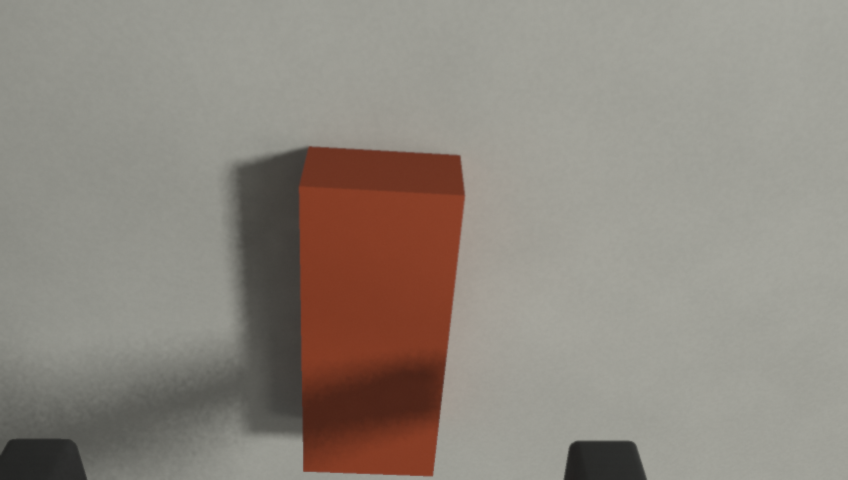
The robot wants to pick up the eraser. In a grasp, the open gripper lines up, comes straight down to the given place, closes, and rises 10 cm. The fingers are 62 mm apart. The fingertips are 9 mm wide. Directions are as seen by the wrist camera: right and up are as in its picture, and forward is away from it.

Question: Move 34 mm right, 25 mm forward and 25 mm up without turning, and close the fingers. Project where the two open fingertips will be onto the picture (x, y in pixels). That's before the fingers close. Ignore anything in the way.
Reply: (365, 271) and (747, 274)

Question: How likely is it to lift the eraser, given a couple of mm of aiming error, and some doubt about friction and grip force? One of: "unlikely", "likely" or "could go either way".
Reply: unlikely
